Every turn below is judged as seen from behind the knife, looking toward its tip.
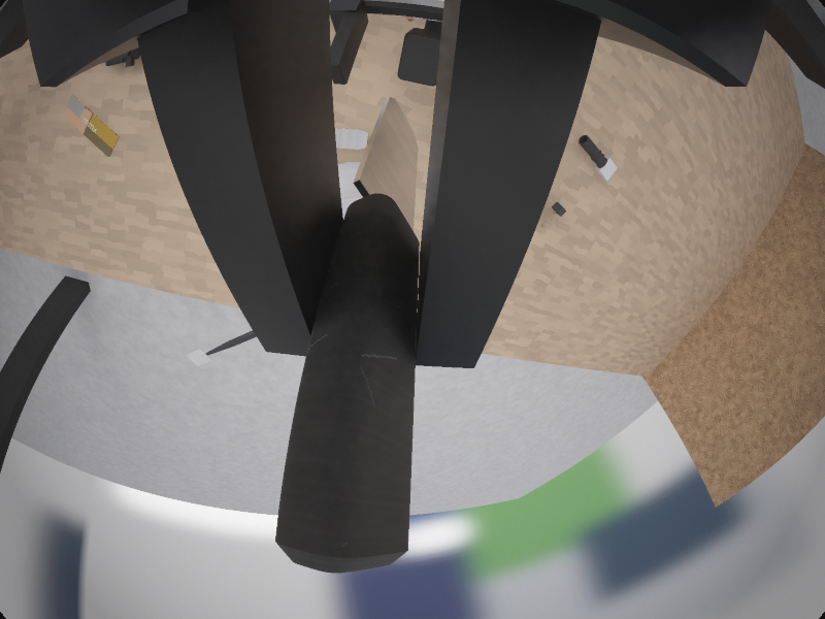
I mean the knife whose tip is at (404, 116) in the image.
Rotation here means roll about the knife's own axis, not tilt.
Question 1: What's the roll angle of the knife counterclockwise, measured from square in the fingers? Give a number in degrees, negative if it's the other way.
28.6
